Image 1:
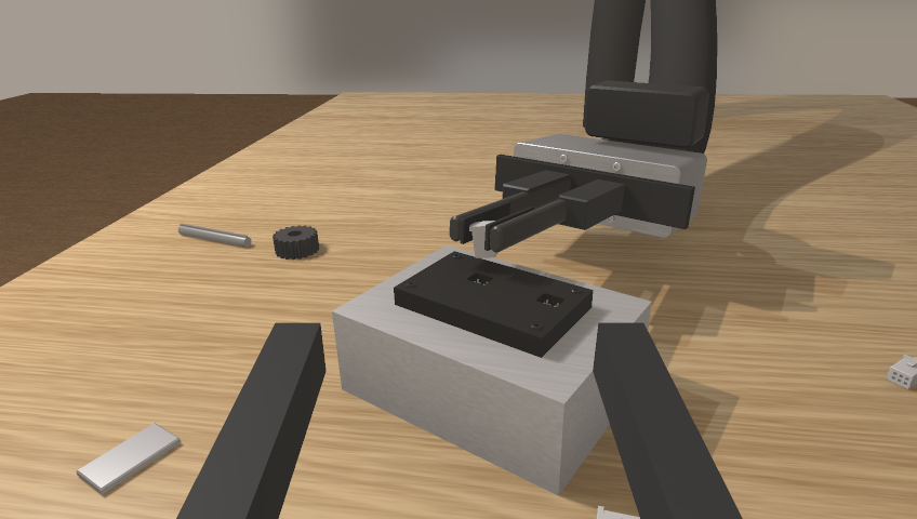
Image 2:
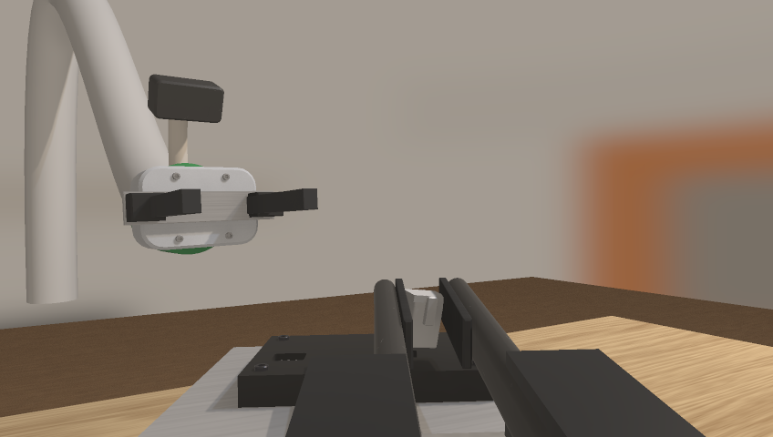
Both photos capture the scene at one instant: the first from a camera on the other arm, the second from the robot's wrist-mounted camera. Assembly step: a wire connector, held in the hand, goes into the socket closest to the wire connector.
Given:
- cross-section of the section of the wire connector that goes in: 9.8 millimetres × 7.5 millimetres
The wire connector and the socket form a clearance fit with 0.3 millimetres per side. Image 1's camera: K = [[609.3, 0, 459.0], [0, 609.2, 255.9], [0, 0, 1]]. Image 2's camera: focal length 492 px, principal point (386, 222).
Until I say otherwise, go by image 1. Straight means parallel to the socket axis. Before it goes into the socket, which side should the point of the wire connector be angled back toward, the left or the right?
It should be angled back toward the left.
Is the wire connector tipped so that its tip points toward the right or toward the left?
Its tip points toward the right.
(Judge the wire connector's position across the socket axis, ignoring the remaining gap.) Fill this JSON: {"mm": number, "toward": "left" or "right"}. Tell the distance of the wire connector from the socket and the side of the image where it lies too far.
{"mm": 3.0, "toward": "right"}
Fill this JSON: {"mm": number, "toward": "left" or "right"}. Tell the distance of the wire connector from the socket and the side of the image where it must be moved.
{"mm": 3.0, "toward": "left"}
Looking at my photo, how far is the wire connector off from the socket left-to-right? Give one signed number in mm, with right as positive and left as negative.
+3.0 mm
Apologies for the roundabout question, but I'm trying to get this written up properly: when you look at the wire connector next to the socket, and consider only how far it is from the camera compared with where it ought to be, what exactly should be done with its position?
Move it closer to the camera
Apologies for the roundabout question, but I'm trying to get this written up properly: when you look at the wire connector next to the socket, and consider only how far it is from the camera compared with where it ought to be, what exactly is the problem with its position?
It's too far from the camera
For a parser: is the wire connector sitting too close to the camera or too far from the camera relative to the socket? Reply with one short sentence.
It is too far from the camera.
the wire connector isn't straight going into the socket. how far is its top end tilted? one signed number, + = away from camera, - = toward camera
+7.3°
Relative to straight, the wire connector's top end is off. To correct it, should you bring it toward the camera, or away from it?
toward
